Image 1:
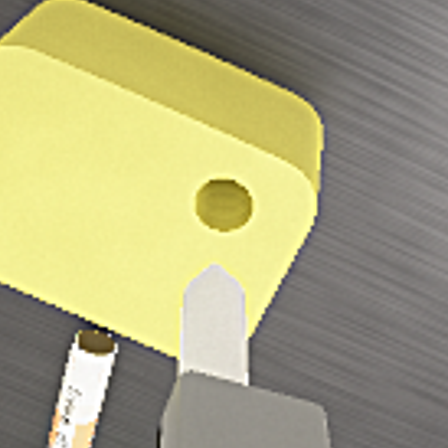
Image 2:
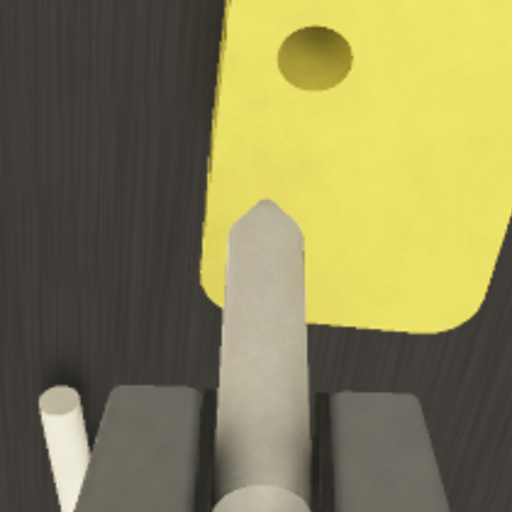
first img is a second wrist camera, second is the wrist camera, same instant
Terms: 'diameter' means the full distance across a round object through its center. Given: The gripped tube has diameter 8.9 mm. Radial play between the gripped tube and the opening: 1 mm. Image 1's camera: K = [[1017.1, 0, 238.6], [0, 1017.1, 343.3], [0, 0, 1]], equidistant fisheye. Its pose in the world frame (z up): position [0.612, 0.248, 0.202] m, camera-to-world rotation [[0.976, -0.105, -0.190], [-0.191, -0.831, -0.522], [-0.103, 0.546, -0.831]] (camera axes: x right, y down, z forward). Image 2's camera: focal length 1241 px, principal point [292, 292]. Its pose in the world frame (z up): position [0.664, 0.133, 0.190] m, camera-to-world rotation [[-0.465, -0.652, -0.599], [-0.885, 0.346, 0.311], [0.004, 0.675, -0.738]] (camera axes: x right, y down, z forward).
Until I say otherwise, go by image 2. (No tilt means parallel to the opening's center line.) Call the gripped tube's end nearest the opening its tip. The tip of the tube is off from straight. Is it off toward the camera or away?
away
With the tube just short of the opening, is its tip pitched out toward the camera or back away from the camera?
Back away from the camera
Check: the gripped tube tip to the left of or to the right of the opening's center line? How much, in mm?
Left, 7 mm
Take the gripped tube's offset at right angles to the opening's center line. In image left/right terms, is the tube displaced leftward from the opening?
Yes
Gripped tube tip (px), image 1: [214, 269]
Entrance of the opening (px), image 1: [223, 205]
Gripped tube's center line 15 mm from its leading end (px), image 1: [213, 326]
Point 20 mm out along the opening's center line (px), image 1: [209, 257]
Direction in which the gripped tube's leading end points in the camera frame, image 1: [-0.01, -0.58, 0.81]
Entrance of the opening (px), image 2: [315, 59]
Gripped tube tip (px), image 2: [266, 206]
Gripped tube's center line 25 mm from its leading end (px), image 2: [264, 330]
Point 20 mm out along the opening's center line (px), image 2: [317, 140]
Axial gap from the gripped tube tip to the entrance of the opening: 35 mm
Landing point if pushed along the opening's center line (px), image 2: [268, 53]
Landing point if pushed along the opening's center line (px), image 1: [238, 175]
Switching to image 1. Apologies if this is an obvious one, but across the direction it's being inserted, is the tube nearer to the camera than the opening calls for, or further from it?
nearer
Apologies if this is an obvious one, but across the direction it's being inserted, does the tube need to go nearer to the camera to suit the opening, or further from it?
further
